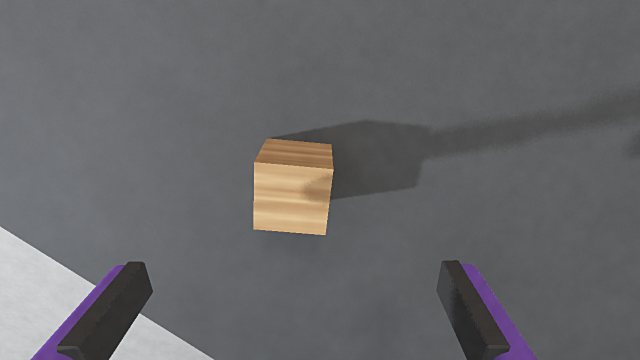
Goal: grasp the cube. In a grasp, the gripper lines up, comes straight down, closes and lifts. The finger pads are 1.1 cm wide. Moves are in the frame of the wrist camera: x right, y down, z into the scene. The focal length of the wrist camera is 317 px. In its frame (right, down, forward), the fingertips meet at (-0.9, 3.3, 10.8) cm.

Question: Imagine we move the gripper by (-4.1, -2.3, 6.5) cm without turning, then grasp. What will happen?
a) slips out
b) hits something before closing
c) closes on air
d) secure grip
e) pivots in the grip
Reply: b
